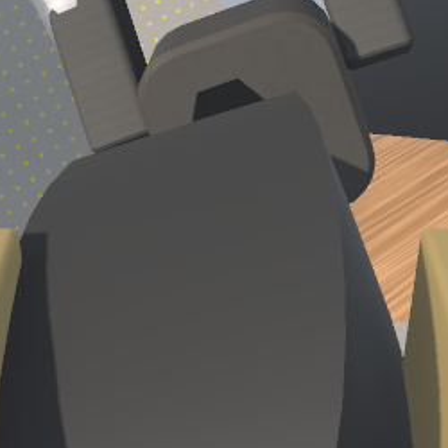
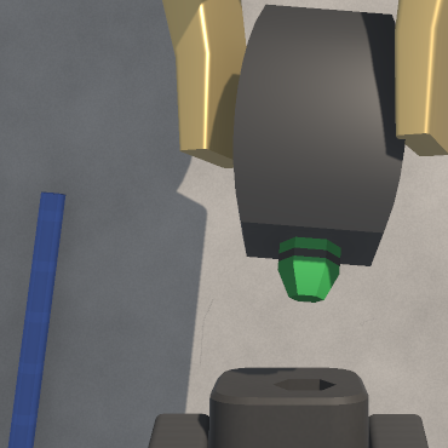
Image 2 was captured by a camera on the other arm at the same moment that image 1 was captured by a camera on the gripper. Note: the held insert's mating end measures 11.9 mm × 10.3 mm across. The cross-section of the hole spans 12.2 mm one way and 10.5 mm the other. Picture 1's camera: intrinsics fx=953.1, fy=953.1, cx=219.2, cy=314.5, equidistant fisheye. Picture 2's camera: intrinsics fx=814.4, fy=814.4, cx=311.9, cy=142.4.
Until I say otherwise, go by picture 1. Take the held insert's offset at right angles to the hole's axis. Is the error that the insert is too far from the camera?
No

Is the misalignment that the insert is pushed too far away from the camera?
No

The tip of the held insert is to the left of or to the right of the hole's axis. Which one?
Left

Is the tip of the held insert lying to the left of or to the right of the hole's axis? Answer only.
Left

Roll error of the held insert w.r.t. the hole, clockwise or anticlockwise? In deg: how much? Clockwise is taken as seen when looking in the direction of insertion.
0°

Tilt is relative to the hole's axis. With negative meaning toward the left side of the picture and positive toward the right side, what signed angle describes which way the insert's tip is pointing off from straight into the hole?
-4°

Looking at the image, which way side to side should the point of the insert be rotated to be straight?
Right

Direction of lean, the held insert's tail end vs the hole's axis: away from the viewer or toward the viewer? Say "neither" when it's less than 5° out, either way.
Away

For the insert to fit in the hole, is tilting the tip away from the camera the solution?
Yes

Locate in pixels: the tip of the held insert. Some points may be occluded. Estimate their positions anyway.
(219, 147)

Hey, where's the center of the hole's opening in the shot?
(230, 119)

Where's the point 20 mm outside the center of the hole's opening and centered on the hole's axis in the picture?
(225, 171)

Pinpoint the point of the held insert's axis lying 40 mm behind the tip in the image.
(220, 415)

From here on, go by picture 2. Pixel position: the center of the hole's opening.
(304, 384)

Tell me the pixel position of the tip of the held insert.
(306, 298)

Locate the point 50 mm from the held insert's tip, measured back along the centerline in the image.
(323, 66)

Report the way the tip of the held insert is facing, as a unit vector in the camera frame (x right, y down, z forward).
[-0.07, 0.92, -0.39]

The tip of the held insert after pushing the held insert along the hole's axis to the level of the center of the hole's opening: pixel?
(305, 386)

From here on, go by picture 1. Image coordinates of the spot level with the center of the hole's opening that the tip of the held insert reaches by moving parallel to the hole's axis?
(224, 108)
